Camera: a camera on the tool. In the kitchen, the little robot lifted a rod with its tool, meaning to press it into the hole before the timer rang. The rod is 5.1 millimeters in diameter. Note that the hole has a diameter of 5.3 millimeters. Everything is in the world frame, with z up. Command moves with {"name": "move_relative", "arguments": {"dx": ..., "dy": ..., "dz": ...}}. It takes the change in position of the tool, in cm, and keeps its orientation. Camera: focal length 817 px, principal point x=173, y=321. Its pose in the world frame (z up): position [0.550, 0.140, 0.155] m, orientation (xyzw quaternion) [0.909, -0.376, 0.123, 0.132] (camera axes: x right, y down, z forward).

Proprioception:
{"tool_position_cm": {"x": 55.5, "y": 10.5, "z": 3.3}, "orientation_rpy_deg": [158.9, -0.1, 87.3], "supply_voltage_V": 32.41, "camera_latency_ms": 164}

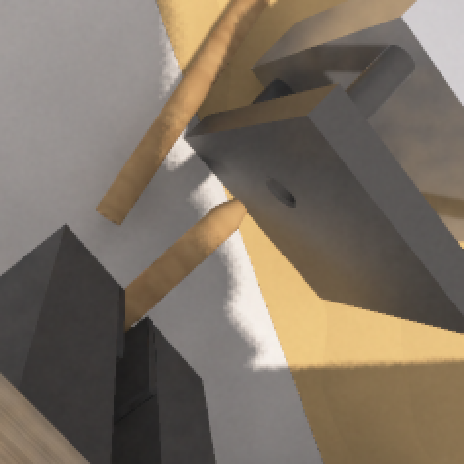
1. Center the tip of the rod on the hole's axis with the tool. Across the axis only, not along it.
{"name": "move_relative", "arguments": {"dx": 0.0, "dy": -0.3, "dz": 0.1}}
